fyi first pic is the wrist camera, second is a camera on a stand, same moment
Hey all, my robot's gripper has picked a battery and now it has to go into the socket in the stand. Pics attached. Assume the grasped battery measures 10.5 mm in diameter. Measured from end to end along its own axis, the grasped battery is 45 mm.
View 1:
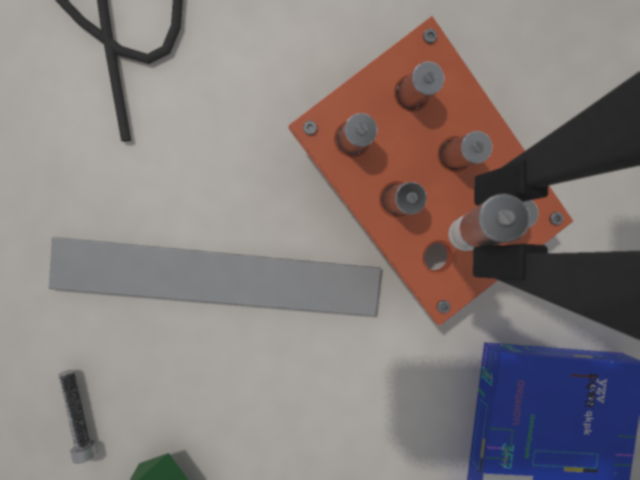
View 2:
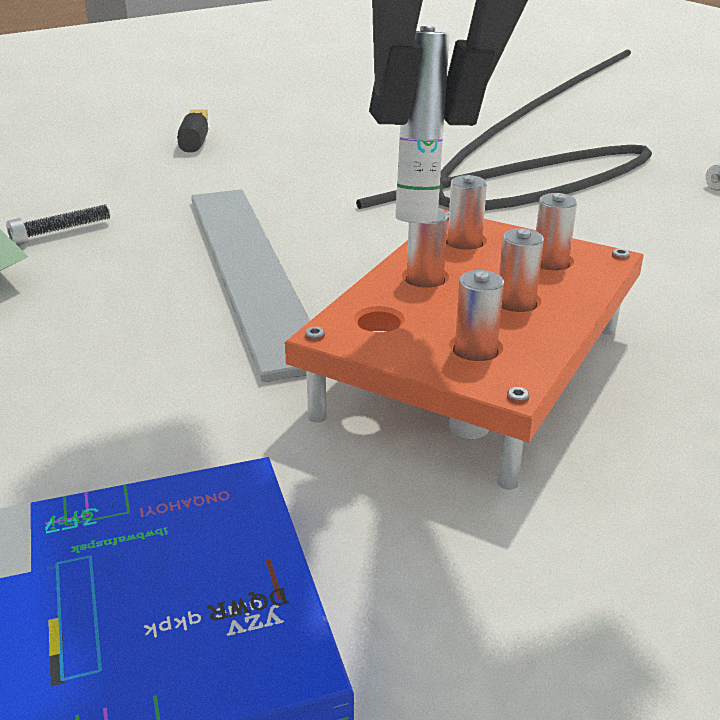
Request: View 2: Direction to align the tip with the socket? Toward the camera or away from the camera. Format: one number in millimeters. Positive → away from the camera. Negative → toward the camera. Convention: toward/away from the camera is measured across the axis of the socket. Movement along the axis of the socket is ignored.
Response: -5.5
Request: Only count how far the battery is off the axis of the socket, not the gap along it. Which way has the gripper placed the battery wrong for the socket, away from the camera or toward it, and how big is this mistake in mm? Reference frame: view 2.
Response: Away from the camera, 5.5 mm.
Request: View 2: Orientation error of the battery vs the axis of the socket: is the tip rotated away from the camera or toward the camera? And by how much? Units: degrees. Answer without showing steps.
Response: Toward, 15 degrees
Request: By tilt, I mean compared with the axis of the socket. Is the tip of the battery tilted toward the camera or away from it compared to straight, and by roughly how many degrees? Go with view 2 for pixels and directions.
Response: Toward the camera, 15°
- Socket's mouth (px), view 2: [379, 318]
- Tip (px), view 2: [416, 219]
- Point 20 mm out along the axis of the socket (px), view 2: [380, 249]
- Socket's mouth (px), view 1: [439, 257]
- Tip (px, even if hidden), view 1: [465, 234]
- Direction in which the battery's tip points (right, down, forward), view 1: [0.14, 0.06, 0.99]
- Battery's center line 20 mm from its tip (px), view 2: [421, 137]
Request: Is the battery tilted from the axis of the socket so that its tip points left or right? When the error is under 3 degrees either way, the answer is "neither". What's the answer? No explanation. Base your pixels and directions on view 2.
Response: neither
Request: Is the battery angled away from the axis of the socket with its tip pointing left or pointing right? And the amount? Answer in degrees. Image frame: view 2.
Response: Left, 2 degrees
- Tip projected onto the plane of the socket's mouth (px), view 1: [437, 230]
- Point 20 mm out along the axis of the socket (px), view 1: [461, 264]
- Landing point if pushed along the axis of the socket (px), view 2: [412, 309]
